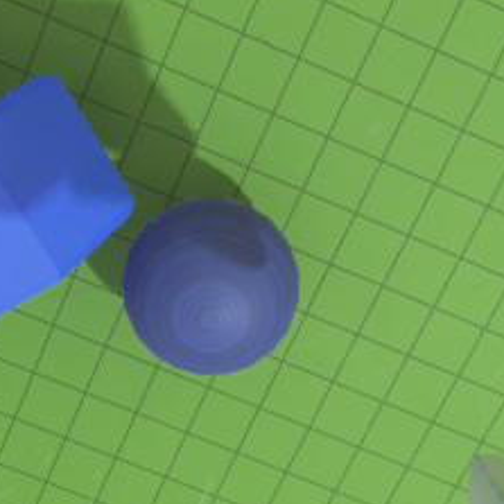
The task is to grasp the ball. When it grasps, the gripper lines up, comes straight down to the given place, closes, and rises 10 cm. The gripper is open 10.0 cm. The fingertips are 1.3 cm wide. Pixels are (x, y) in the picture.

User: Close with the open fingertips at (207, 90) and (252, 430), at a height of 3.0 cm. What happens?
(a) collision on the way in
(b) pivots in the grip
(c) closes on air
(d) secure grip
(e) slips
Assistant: d
